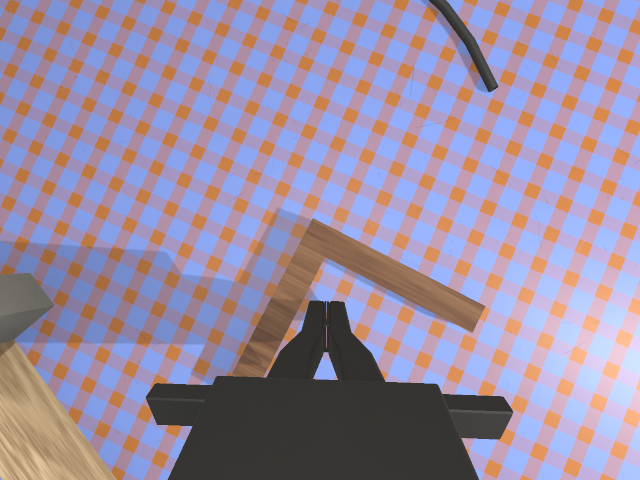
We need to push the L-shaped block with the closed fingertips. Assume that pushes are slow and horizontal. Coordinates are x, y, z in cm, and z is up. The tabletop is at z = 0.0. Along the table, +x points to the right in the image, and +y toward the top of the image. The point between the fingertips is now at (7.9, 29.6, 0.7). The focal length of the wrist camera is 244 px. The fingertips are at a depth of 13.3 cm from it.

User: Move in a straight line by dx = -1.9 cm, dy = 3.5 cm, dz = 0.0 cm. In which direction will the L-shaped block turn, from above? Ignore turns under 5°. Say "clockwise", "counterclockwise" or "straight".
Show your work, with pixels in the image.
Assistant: The push goes from (326, 313) to (292, 249).
In the image, it goes mostly up.
The center of mass is at (334, 296).
The push's line passes left of the center of mass.
Pushing up, left of the center of mass, turns it clockwise.
Answer: clockwise
